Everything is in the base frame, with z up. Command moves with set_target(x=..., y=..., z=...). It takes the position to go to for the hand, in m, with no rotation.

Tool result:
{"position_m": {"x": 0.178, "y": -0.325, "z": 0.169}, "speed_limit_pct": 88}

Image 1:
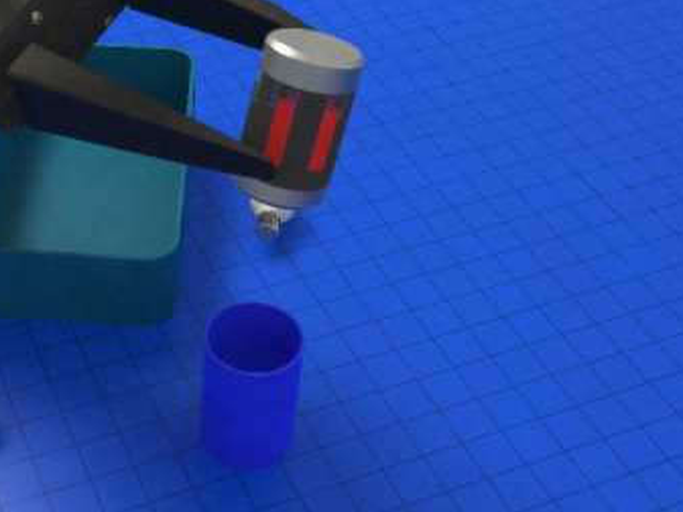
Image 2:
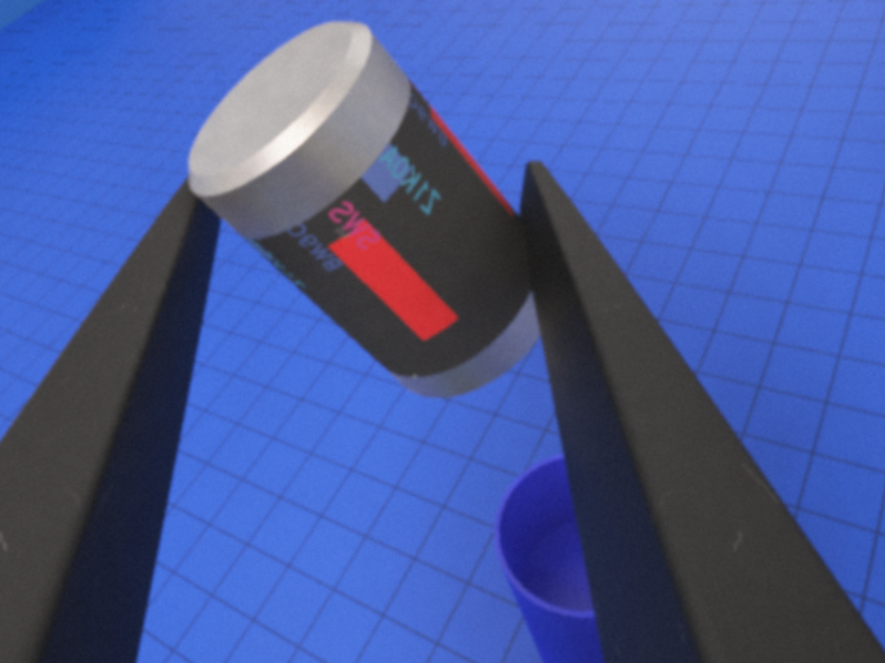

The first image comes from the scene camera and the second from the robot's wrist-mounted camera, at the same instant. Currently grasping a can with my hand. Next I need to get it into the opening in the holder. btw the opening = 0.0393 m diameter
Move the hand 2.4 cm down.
set_target(x=0.178, y=-0.325, z=0.145)
